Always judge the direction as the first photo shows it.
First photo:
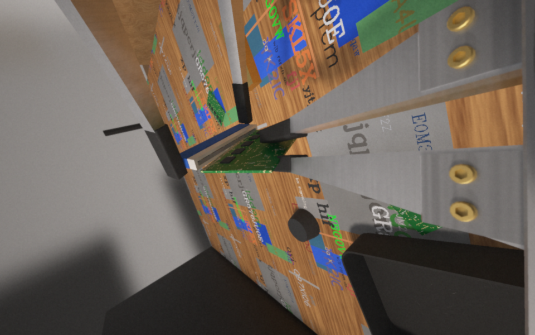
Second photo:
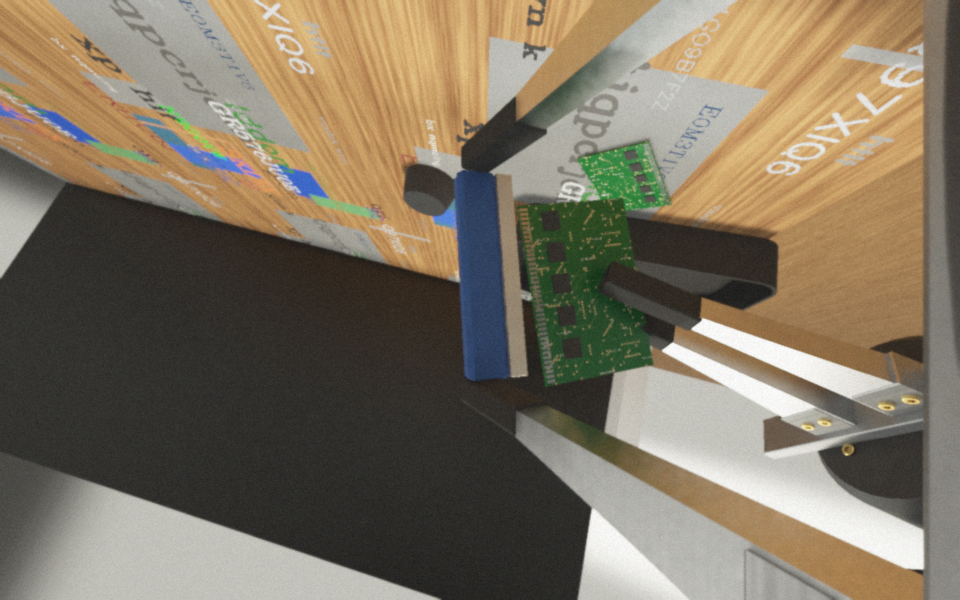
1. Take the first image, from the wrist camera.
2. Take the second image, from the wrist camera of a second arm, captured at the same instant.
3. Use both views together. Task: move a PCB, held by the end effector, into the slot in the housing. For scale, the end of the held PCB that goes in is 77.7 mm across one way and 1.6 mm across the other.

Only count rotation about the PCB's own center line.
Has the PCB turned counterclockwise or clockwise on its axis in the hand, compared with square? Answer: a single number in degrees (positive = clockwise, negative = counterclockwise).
-27
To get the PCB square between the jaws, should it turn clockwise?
yes
